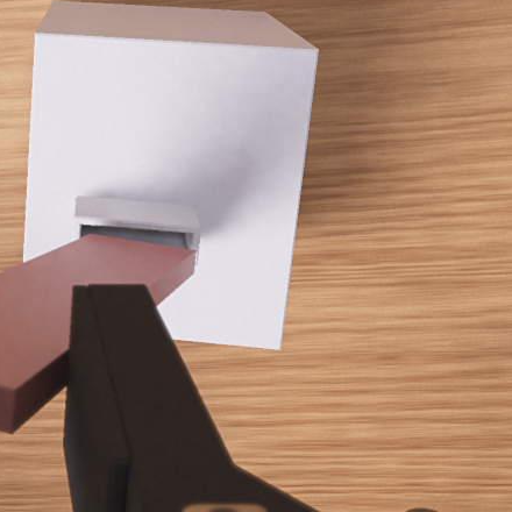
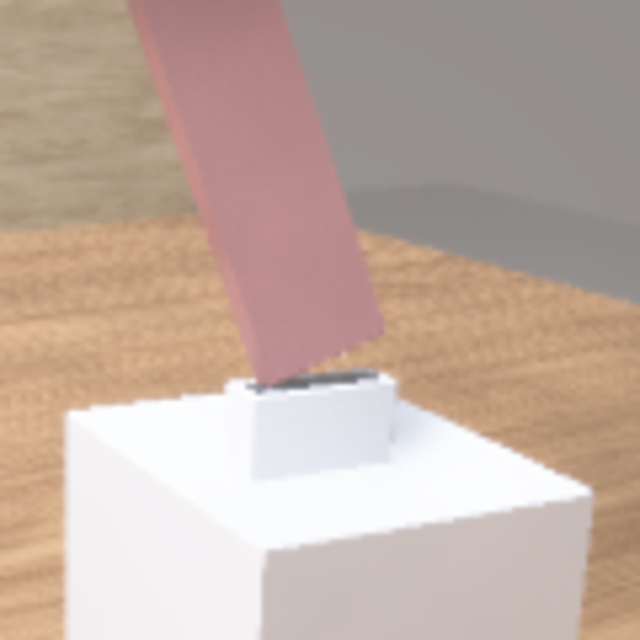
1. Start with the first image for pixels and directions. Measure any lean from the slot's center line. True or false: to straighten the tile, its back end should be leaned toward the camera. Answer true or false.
false

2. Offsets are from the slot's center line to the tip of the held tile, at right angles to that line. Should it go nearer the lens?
Yes

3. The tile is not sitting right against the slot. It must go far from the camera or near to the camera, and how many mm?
Near to the camera, by 1.0 mm.

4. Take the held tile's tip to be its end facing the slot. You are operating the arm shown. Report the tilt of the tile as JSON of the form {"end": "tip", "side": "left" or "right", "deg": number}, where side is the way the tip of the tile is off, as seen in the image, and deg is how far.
{"end": "tip", "side": "right", "deg": 15}

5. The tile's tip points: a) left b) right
b

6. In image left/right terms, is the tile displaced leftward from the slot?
No

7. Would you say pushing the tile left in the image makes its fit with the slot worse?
No
